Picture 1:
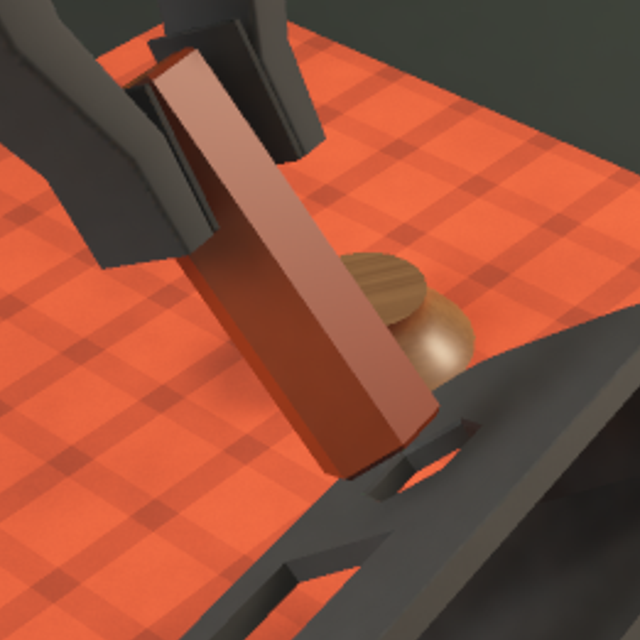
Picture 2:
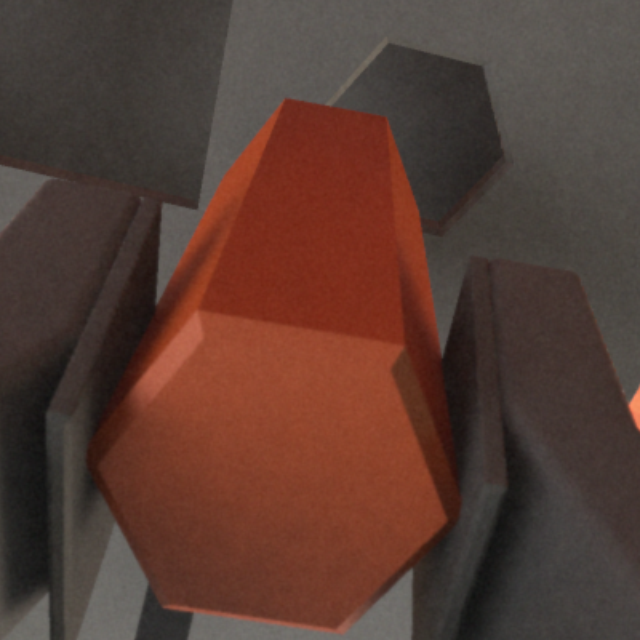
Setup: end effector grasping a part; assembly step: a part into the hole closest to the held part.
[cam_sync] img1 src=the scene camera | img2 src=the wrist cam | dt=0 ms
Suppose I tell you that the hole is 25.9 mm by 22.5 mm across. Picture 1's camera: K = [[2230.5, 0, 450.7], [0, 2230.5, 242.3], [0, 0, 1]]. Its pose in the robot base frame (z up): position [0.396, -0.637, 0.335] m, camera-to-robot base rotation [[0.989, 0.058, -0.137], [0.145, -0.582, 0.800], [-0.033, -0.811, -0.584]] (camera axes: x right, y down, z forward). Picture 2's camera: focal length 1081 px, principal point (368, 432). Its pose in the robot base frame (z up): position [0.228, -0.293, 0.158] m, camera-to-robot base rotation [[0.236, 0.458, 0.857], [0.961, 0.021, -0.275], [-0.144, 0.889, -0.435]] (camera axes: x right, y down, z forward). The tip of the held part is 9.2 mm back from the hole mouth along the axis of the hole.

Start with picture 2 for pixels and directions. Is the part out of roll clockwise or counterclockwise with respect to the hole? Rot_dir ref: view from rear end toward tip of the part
counterclockwise

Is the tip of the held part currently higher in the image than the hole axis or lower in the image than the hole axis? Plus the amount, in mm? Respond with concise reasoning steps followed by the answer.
Tip at (322, 191), hole at (415, 140)
Gap along the axis ≈ 9.2 mm
Pushed straight in, it lands at (324, 175)
Its miss has a component of 34.4 px down in the image
Scale that way ≈ 7.42 px/mm
Offset = 34.4 / 7.42 = 4.6 mm
So: 4.6 mm lower

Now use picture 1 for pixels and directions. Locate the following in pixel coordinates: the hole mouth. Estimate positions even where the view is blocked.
(421, 459)

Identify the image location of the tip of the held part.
(385, 445)

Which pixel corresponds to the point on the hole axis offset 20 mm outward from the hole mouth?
(361, 373)

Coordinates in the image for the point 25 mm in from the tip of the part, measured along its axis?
(308, 332)

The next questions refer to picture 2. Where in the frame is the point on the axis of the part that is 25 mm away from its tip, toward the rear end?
(313, 247)

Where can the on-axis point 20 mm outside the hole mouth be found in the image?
(421, 174)

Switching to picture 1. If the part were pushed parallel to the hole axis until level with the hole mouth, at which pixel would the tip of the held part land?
(413, 486)
